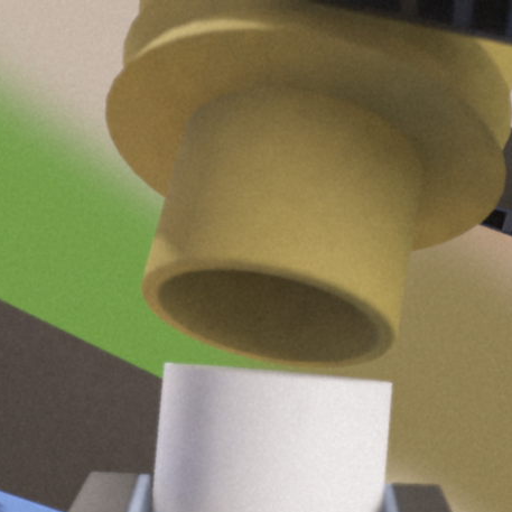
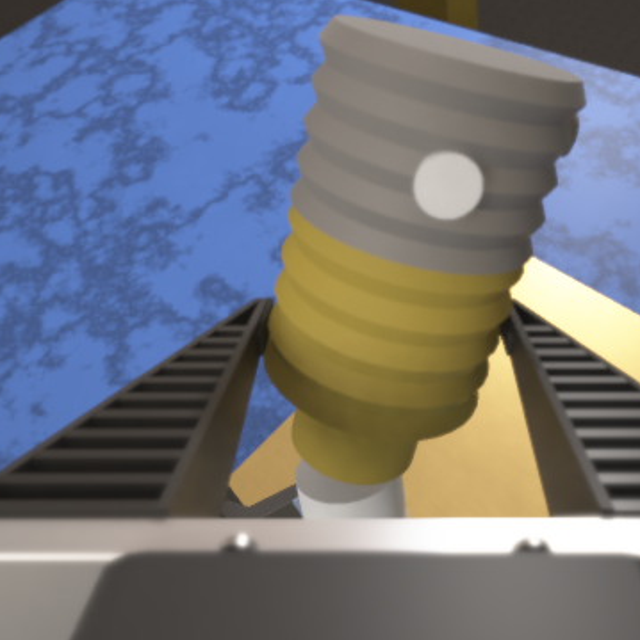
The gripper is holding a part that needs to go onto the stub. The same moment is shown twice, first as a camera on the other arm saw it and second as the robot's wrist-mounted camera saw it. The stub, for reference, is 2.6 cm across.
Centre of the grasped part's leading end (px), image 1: [267, 320]
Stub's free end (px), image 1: [278, 373]
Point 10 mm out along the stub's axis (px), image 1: [285, 286]
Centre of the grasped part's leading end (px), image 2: [353, 439]
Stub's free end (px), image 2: [347, 466]
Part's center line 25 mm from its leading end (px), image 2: [375, 355]
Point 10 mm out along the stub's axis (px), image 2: [341, 432]
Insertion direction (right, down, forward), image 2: [0.12, 0.93, 0.35]
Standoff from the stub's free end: 6.1 mm
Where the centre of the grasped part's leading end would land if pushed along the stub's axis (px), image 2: [356, 459]
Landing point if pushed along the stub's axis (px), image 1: [262, 371]

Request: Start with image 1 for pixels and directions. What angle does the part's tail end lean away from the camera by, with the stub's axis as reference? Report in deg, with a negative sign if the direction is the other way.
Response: 19

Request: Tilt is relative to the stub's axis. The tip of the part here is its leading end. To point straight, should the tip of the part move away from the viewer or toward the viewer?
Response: away

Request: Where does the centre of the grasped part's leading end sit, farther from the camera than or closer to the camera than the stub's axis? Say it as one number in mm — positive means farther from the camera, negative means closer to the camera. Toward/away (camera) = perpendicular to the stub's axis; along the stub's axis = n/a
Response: 2.5

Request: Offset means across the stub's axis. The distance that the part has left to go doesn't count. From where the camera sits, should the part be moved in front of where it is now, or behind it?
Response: in front

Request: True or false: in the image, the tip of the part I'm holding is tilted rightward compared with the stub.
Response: False

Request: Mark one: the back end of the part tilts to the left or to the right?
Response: right

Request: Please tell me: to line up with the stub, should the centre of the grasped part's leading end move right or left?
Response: Right

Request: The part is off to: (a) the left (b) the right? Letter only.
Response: a

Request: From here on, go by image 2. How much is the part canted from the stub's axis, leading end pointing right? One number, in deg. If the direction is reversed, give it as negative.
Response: -19
